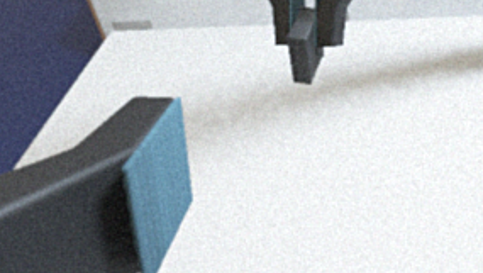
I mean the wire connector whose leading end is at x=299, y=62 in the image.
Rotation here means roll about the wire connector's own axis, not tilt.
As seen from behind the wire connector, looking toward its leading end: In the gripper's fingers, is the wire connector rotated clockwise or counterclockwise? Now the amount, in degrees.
6° counterclockwise
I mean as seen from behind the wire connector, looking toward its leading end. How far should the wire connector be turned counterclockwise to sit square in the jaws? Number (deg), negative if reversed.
-6
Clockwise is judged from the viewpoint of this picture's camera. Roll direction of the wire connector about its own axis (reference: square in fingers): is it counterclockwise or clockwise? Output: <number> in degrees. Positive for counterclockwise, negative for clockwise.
-6
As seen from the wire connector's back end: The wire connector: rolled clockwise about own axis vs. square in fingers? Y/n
no
